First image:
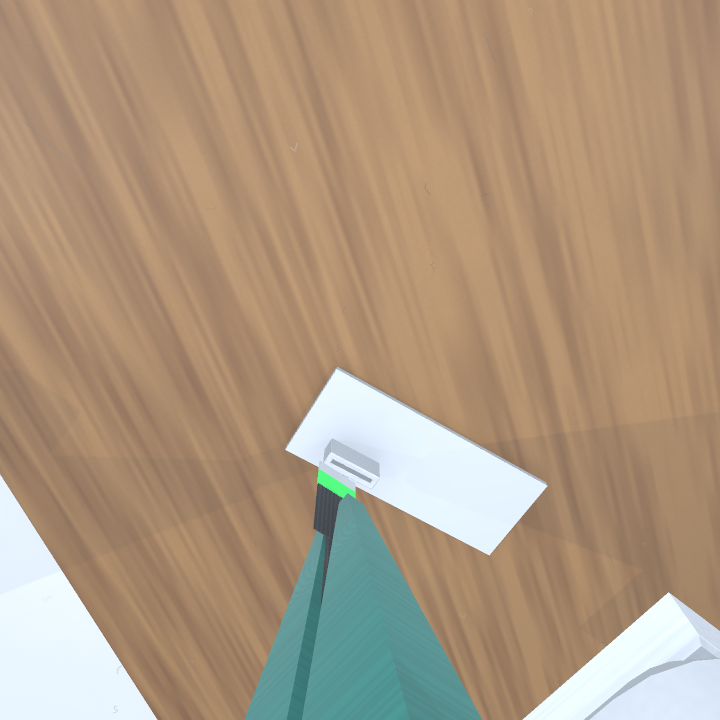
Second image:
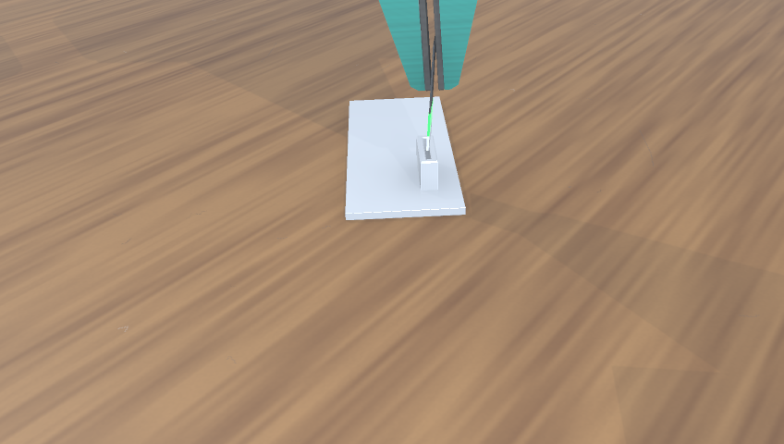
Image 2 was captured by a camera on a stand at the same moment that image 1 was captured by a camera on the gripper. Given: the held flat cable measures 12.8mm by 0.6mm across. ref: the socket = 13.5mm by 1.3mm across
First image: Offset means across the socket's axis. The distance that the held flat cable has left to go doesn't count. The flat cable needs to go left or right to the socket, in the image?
Right

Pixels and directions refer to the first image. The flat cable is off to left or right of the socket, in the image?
Left

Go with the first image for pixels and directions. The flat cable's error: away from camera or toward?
Toward the camera.

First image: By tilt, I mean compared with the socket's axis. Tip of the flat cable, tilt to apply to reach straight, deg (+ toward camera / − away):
-5°

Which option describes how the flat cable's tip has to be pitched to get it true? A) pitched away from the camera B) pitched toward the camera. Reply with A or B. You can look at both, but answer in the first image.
A

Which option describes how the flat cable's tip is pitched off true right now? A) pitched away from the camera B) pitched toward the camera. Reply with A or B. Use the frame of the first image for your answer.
B

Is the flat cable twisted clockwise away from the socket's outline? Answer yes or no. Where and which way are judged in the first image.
Yes
